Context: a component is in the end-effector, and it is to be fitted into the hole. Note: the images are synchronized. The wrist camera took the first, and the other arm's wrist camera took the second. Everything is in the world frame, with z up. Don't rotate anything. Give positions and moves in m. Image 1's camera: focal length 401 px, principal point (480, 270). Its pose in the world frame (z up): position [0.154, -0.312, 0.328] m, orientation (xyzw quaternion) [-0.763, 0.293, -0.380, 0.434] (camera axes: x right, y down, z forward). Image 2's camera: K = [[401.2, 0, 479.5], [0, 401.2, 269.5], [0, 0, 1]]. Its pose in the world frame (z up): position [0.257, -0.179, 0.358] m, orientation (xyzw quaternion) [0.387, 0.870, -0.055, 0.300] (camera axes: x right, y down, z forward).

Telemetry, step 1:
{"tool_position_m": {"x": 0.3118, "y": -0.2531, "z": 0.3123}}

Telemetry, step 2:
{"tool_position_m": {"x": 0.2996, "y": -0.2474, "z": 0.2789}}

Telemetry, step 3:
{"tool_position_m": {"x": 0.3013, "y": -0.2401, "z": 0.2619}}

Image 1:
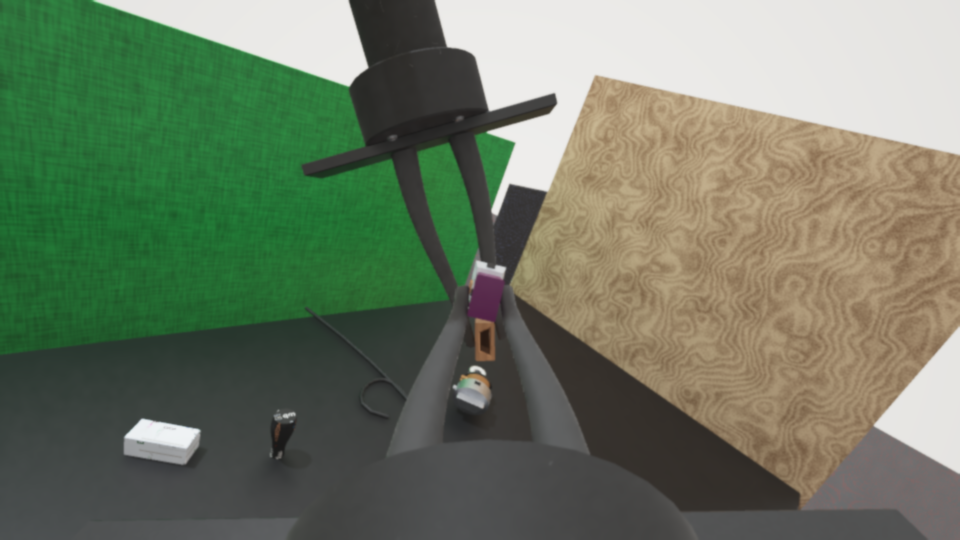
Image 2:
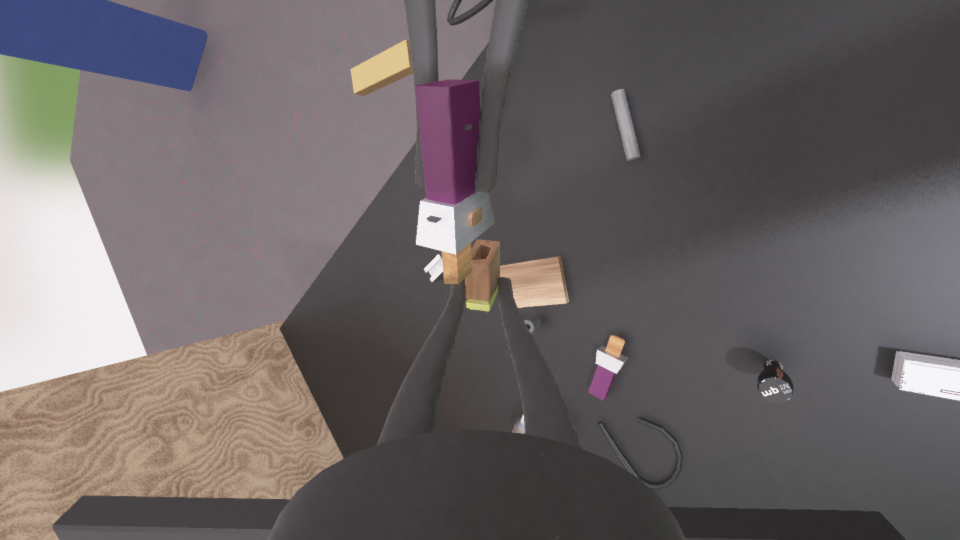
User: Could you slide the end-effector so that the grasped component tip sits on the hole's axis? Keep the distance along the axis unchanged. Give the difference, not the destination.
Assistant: {"x": -0.0030, "y": -0.0133, "z": -0.0262}
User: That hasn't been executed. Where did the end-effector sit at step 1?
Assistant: {"x": 0.3118, "y": -0.2531, "z": 0.3123}
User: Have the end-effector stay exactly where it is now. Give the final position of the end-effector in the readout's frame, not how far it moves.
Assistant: {"x": 0.3013, "y": -0.2401, "z": 0.2619}
